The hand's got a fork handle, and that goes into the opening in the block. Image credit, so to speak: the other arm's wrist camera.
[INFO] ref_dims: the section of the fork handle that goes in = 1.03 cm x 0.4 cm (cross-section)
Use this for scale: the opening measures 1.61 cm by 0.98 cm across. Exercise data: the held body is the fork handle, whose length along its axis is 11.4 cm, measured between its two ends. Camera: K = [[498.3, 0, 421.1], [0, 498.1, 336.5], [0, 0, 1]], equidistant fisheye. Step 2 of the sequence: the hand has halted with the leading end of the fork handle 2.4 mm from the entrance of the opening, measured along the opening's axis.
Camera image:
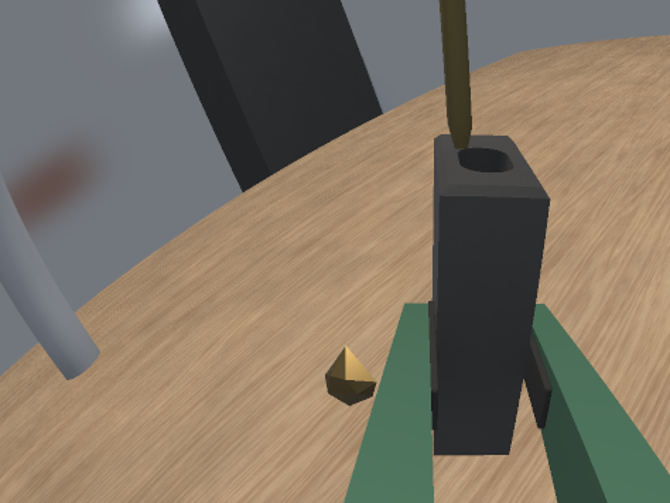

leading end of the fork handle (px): x=460, y=145
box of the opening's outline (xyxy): [457, 147, 513, 172]
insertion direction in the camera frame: [0.00, 0.80, 0.60]
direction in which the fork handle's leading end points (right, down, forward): [0.07, 0.82, 0.56]
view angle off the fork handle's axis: 77°
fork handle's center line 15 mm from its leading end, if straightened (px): x=462, y=66
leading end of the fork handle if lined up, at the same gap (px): x=485, y=146
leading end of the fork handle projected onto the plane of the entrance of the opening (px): x=460, y=158

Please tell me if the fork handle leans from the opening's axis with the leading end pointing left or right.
right

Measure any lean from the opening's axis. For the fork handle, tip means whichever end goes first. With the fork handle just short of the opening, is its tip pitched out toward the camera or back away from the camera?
Out toward the camera
